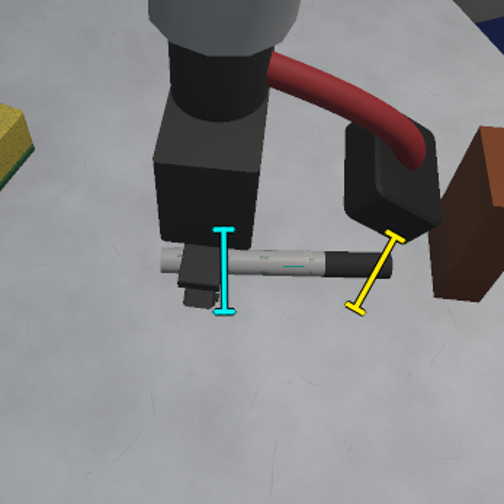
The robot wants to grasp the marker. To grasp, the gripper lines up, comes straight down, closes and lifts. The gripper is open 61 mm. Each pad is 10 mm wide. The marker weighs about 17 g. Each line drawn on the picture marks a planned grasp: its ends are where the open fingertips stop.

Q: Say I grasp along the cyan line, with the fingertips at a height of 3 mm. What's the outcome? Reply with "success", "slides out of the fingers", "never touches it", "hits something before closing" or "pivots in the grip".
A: success
